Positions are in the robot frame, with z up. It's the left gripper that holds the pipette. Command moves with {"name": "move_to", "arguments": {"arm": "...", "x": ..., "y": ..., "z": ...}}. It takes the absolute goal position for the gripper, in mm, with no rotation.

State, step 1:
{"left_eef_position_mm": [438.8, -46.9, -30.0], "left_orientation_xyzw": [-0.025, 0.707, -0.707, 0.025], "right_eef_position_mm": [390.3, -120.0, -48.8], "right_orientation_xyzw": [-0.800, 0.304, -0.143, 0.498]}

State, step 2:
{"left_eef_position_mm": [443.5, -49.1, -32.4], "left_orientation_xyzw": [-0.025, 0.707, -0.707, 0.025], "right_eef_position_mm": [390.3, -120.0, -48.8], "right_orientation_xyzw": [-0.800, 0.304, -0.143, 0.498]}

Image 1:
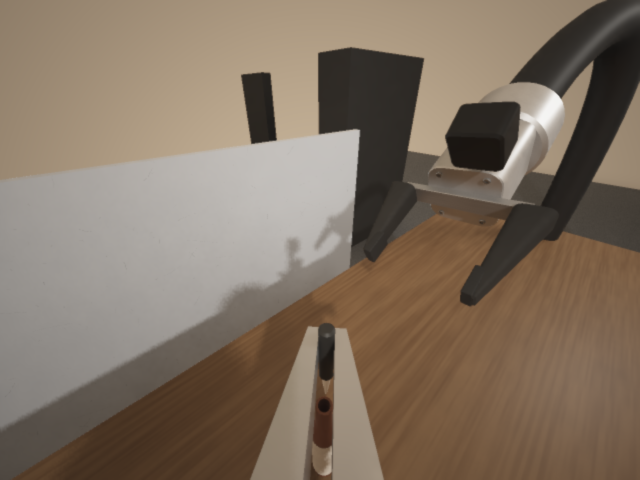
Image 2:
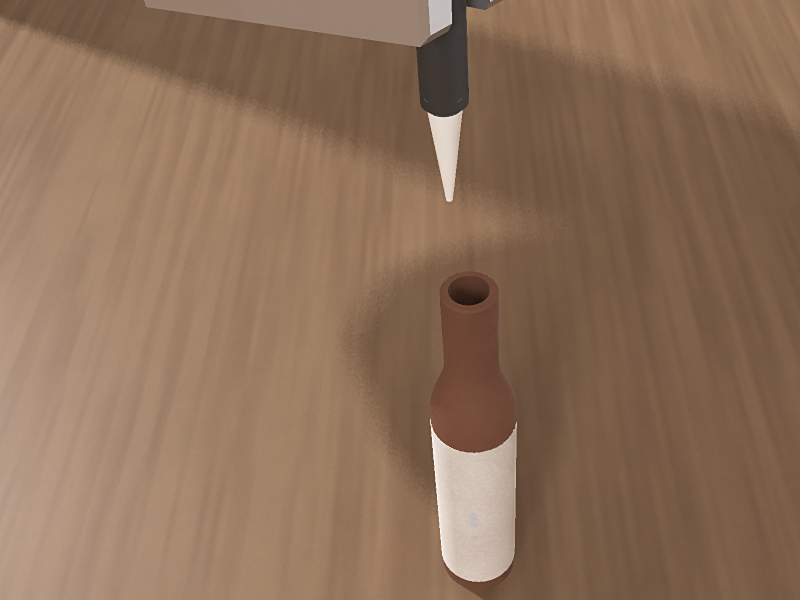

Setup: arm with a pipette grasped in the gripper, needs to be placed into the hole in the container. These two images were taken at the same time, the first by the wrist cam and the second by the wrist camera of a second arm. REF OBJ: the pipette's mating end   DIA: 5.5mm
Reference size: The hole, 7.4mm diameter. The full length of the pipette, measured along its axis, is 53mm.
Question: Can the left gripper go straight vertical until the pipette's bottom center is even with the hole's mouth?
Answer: {"name": "move_to", "arguments": {"arm": "left", "x": 443.5, "y": -49.1, "z": -52.4}}
